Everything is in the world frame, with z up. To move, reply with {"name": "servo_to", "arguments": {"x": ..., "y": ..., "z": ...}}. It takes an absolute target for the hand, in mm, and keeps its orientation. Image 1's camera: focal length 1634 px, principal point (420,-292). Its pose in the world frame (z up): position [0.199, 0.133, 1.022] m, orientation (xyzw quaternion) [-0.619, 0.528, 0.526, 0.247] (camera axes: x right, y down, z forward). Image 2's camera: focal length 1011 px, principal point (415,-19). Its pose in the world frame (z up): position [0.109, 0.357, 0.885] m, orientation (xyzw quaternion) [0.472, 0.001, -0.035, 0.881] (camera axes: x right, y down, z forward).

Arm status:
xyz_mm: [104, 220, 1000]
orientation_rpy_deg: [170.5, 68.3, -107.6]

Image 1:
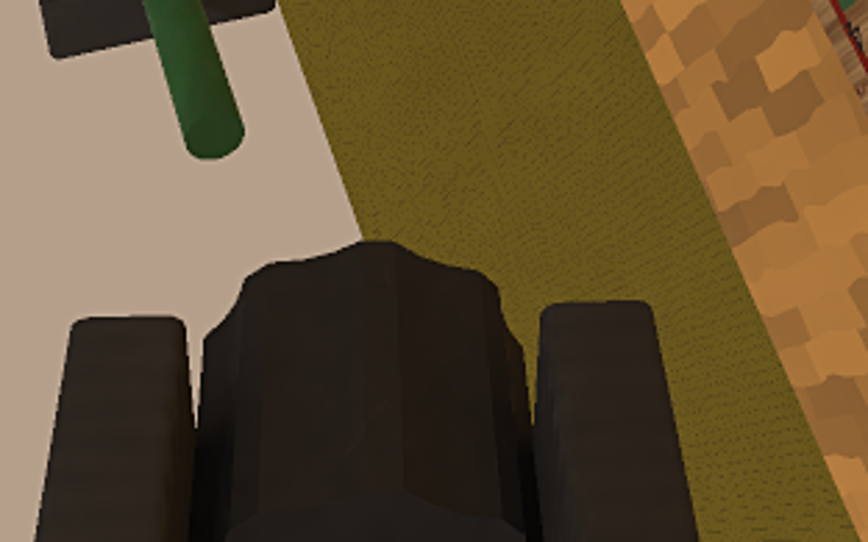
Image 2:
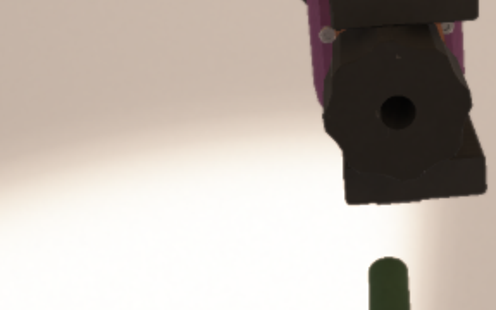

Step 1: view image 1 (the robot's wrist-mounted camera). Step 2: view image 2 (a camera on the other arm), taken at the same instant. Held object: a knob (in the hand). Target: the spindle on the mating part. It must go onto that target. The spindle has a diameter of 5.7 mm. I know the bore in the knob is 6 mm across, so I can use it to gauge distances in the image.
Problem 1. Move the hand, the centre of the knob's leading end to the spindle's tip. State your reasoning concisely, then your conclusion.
Now at [104, 220, 1000]
Move by [1, 31, 3]
x: 104 + 1 = 105
y: 220 + 31 = 251
z: 1000 + 3 = 1003
Final answer: {"name": "servo_to", "arguments": {"x": 105, "y": 251, "z": 1003}}
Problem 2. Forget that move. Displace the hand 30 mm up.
{"name": "servo_to", "arguments": {"x": 104, "y": 220, "z": 1030}}
